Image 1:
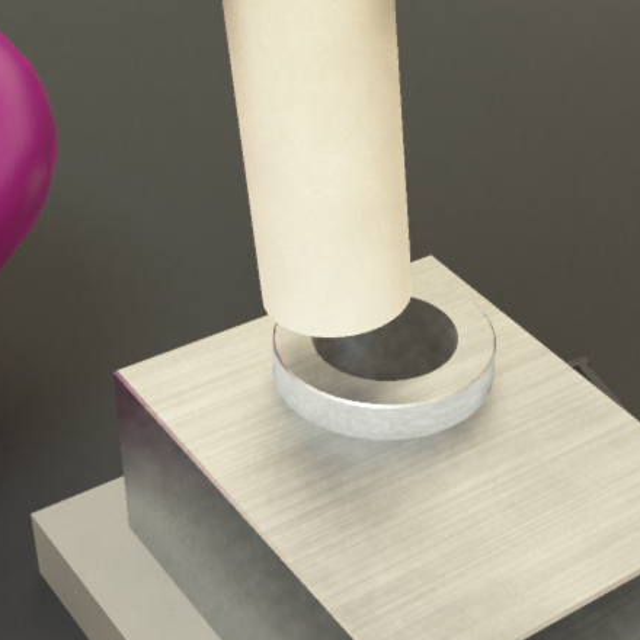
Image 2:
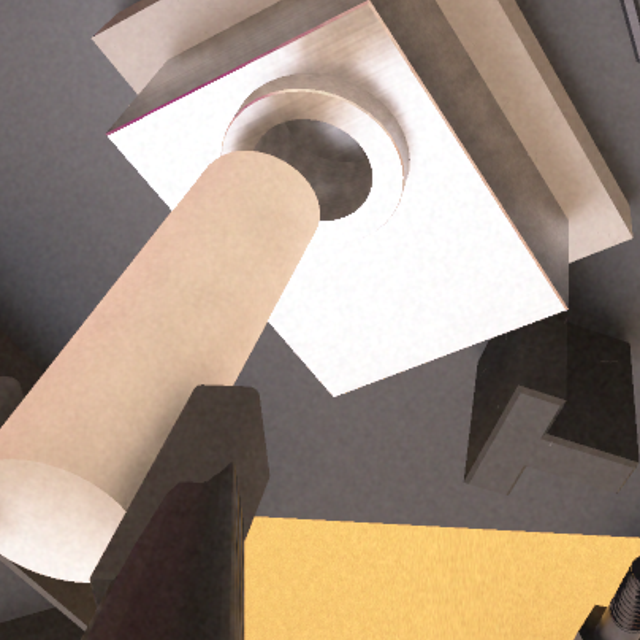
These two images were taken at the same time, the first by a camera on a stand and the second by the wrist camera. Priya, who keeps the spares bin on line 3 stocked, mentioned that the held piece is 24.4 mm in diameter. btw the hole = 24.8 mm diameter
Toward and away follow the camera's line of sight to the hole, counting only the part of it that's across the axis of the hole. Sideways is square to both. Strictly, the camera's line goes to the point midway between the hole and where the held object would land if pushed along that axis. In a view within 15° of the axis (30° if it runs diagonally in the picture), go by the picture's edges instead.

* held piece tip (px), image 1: x=337, y=292
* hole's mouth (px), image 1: x=385, y=335
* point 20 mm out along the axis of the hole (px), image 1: x=388, y=236
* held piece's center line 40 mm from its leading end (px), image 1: x=316, y=72
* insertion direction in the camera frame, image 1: [-0.08, 0.80, 0.60]
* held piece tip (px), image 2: x=259, y=204
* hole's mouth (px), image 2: x=312, y=172
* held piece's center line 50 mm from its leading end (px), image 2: x=138, y=388
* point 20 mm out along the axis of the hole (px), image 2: x=287, y=229
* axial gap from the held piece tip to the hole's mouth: 10.3 mm
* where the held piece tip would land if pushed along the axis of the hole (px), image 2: x=273, y=175
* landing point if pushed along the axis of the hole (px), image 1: x=337, y=342
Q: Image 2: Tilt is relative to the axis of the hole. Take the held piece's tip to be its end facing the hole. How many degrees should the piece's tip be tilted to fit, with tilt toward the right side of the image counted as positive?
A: -4°
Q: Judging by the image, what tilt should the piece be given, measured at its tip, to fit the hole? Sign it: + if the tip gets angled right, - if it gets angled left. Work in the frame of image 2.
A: -4°
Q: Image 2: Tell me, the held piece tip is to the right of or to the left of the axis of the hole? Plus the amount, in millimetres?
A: left, 6.8 mm
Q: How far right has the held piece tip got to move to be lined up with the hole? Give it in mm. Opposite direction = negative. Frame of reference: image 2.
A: 6.8
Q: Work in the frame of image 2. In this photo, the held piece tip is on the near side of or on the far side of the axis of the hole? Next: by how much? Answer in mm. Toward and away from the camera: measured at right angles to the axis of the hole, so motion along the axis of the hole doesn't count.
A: far side, 4.8 mm
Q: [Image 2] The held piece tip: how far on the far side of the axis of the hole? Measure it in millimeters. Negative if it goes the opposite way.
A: 4.8
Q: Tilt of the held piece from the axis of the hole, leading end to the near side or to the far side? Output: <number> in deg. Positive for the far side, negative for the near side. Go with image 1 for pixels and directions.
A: 0
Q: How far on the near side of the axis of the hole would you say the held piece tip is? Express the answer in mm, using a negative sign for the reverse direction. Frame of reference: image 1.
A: 2.1
